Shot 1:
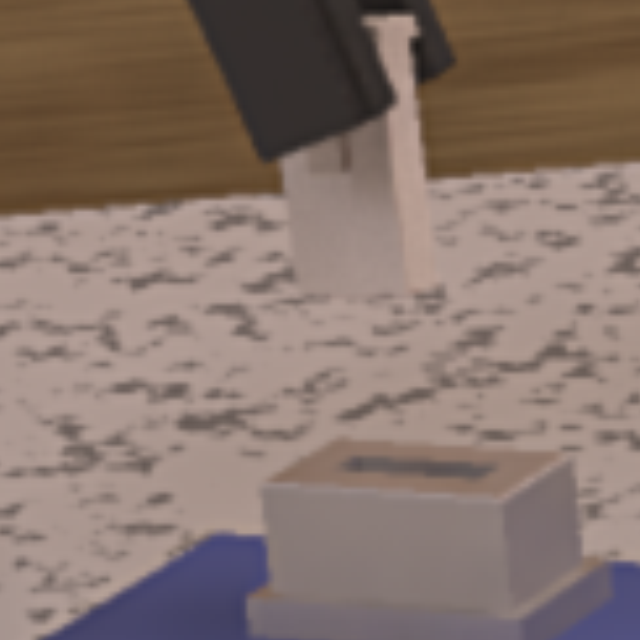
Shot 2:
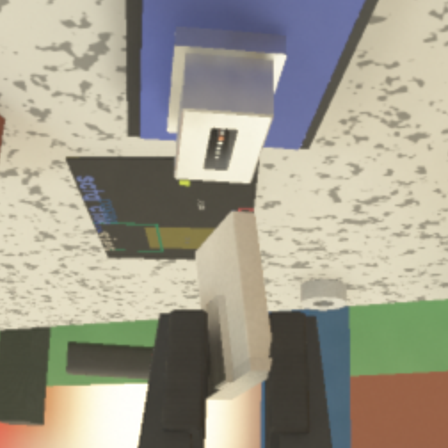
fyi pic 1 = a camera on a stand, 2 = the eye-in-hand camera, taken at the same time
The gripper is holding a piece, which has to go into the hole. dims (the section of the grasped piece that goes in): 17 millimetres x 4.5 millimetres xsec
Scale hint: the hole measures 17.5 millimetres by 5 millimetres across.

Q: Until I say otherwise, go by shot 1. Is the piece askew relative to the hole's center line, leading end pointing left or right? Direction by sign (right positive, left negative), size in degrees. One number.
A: 1.0
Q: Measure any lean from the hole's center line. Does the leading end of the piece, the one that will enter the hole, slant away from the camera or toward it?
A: toward
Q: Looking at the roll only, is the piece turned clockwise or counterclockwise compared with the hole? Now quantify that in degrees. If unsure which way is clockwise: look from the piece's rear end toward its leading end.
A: 16.9° clockwise
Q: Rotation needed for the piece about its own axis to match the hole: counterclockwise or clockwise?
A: Counterclockwise
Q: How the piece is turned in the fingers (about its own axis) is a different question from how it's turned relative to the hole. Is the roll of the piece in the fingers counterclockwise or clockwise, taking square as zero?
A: Clockwise
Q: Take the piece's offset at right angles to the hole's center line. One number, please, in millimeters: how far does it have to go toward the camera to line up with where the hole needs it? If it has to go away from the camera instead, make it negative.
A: +2.7 mm
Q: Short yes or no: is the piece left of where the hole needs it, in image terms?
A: Yes
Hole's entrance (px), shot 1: (416, 467)
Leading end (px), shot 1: (367, 292)
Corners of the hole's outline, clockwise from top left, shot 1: (330, 469), (354, 455), (502, 464), (479, 479)
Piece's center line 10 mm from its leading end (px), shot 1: (355, 194)
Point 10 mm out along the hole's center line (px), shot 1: (406, 373)
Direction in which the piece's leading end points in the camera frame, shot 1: [0.12, 0.96, 0.24]
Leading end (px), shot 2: (223, 233)
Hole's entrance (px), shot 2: (219, 150)
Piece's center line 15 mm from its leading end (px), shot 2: (232, 313)
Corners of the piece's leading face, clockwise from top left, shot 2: (231, 209), (255, 212), (217, 253), (194, 252)
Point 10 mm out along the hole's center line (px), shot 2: (218, 198)
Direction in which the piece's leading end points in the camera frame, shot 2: [-0.10, -0.94, 0.33]
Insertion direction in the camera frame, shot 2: [0.02, -0.97, 0.26]
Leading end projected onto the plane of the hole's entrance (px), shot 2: (226, 140)
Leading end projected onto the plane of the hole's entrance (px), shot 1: (385, 462)
